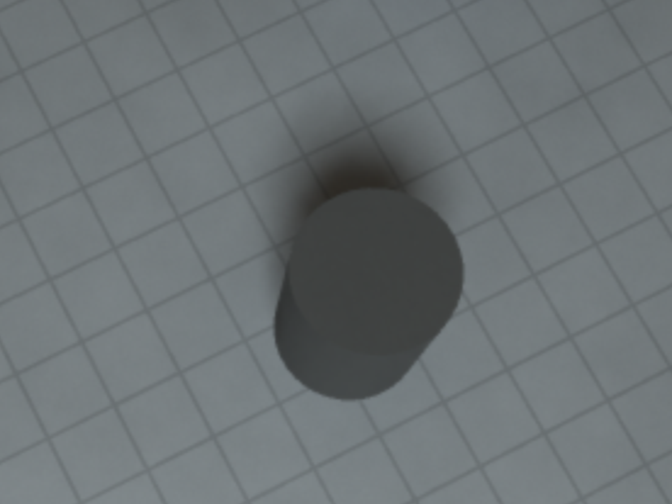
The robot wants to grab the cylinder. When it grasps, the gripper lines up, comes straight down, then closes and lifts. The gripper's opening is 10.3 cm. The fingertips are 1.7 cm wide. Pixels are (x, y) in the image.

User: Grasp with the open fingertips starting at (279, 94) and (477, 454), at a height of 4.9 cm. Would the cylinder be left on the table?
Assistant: Yes.
